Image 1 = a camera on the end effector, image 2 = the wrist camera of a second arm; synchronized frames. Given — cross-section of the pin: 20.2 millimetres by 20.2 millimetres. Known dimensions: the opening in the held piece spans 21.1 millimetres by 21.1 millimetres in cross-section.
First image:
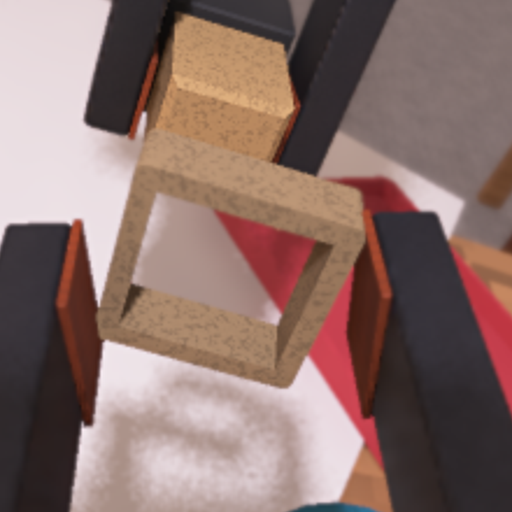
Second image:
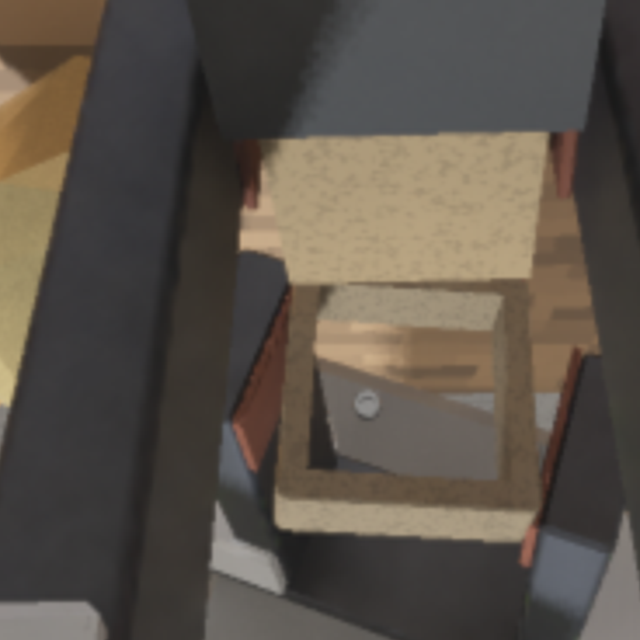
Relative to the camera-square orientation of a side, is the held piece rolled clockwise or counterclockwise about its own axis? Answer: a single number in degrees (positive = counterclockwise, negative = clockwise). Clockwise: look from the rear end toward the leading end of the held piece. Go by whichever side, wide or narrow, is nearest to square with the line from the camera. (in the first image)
-10
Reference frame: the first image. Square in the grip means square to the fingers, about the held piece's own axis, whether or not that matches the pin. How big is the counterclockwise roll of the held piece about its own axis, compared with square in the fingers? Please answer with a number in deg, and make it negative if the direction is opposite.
-18
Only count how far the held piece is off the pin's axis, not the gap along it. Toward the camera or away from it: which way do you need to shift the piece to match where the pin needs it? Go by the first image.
Away
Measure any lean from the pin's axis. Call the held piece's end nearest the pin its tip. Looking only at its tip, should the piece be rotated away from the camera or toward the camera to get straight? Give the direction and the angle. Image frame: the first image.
Toward the camera, 4°
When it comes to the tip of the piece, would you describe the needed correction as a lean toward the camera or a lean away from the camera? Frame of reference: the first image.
Toward
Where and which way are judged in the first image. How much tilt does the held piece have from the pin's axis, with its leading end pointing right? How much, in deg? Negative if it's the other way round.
6
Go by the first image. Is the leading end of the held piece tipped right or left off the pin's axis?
right
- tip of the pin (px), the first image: (214, 149)
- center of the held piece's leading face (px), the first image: (226, 245)
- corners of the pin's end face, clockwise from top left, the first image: (177, 87), (284, 118), (247, 203), (148, 178)
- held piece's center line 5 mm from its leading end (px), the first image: (223, 268)
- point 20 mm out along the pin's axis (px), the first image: (216, 224)
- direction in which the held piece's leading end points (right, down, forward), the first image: [0.09, -0.61, 0.79]
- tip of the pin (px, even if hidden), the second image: (407, 185)
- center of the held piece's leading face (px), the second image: (410, 377)
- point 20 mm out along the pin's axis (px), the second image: (412, 286)
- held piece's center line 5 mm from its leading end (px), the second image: (406, 396)
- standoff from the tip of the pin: 31.0 mm
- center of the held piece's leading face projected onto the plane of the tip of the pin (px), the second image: (403, 237)
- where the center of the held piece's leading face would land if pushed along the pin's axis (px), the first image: (222, 121)
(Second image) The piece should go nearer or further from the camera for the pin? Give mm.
Further, 5.2 mm.
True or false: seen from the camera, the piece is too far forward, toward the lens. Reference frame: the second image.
True
